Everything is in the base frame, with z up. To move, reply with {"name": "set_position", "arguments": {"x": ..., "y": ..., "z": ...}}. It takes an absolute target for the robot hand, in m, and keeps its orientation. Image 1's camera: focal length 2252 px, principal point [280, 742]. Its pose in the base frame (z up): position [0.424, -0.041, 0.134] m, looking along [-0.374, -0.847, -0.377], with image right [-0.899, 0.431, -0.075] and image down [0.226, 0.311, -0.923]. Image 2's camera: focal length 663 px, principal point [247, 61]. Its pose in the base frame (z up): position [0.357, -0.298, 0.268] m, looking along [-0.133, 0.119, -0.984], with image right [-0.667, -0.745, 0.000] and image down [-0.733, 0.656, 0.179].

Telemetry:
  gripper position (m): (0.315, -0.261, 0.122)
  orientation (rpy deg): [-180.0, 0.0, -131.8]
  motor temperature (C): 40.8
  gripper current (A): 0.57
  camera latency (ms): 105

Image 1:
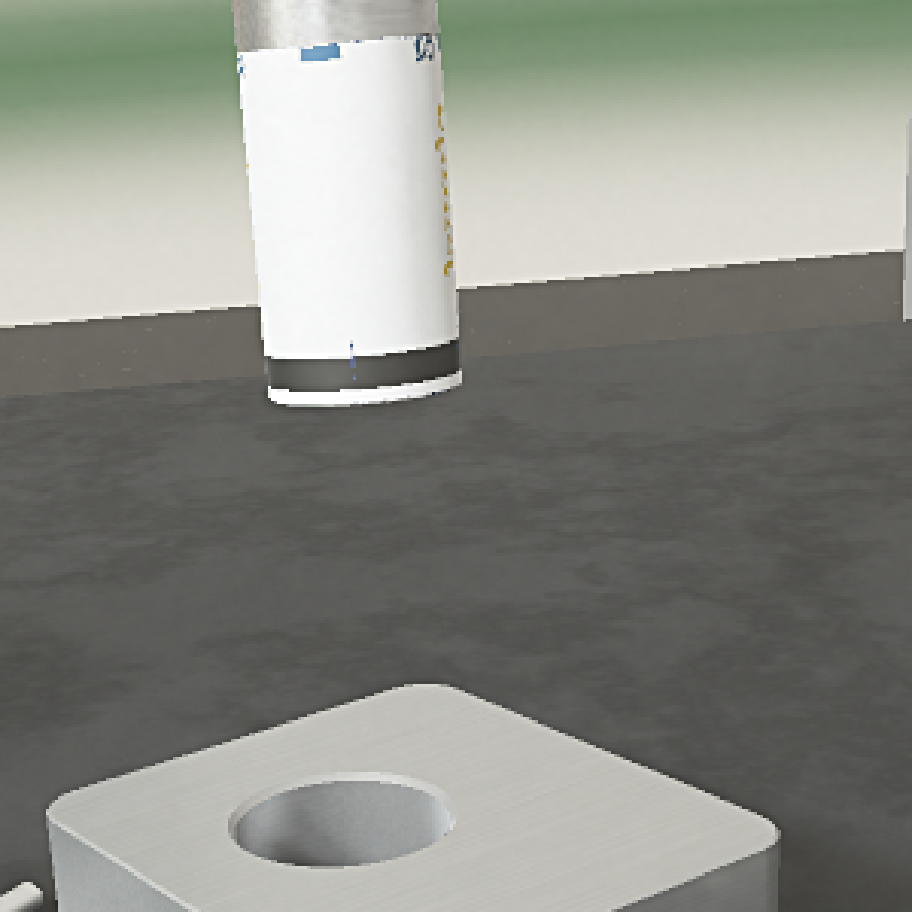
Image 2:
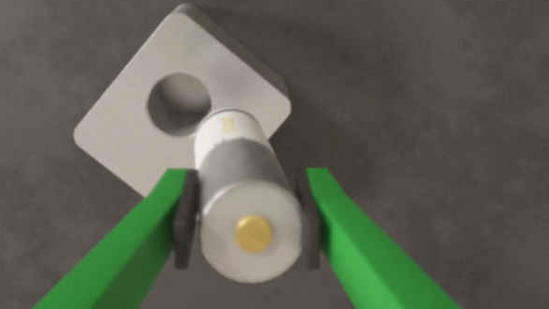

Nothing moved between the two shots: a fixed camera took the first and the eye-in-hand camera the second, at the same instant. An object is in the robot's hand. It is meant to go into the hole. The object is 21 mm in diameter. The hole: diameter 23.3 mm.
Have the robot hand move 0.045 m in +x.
{"name": "set_position", "arguments": {"x": 0.360, "y": -0.261, "z": 0.122}}
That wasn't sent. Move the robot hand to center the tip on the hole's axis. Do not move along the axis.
{"name": "set_position", "arguments": {"x": 0.328, "y": -0.247, "z": 0.122}}
